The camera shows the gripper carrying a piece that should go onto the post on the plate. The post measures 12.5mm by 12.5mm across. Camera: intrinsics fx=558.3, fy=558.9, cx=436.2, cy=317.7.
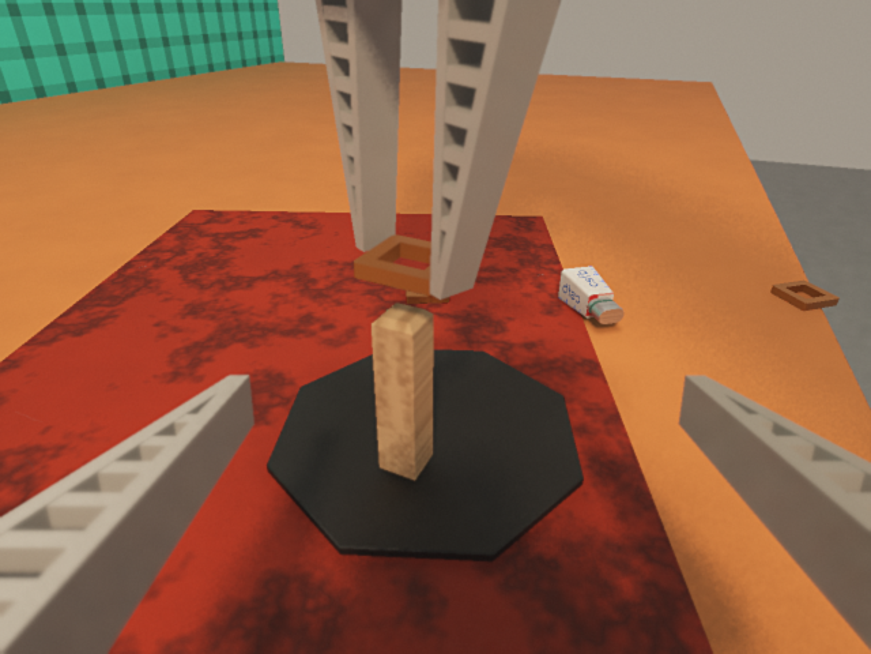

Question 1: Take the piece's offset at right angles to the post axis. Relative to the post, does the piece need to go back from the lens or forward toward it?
Back from the lens, 1.2 mm.

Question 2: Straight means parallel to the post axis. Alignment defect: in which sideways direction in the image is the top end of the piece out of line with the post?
Right

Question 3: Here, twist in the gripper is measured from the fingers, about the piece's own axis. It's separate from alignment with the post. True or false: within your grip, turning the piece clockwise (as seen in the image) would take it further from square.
False

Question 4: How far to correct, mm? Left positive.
2.5 mm

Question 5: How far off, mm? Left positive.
-2.5 mm
